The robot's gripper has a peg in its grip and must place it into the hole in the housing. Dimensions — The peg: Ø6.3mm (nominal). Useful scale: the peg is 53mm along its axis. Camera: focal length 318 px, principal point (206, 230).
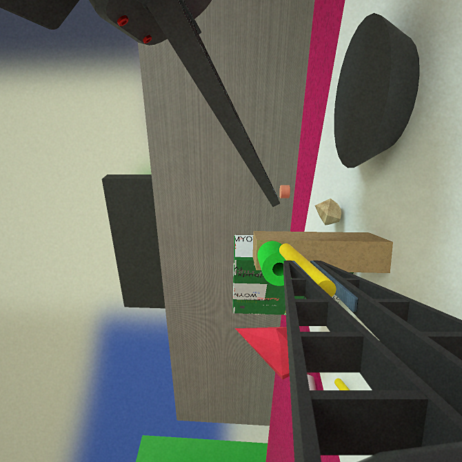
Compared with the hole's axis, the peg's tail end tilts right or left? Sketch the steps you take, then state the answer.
Tip at (285, 249)
50 mm back along its center line: (323, 286)
If it were straight, that would be at (311, 283)
The difference has a component of 12.2 px right
At about 3.13 px/mm, that's 12.2 / 3.13 = 3.9 mm
Its tail end leans asin(3.9 / 50) = 4° that way, so its tip points left
=> right

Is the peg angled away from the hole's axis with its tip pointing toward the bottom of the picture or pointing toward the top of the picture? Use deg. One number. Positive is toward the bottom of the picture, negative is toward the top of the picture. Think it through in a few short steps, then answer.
Tip at (285, 249)
50 mm back along its center line: (323, 286)
If it were straight, that would be at (311, 283)
The difference has a component of 3.0 px toward the bottom of the picture
At about 2.94 px/mm, that's 3.0 / 2.94 = 1.0 mm
Its tail end leans asin(1.0 / 50) = 1° that way, so its tip points toward the top of the picture
=> -1

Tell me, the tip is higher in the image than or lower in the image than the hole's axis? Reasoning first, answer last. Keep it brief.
Tip at (285, 249), hole at (279, 269)
Gap along the axis ≈ 0.4 mm
Pushed straight in, it lands at (285, 249)
Its miss has a component of 19.8 px toward the top of the picture
Scale that way ≈ 2.0 px/mm
Offset = 19.8 / 2.0 = 9.9 mm
=> higher

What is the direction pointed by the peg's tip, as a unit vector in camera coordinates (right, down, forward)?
[0.00, -0.18, 0.98]
